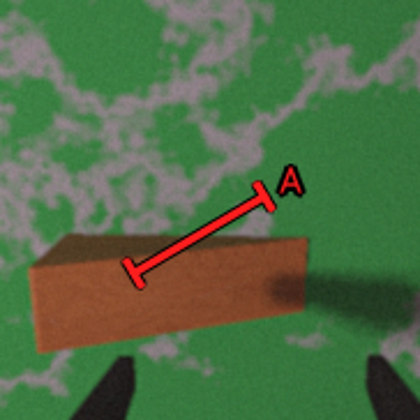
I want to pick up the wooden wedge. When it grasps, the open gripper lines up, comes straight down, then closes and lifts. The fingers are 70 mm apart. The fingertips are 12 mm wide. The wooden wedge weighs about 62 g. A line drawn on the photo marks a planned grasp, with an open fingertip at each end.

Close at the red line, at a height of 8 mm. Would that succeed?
No
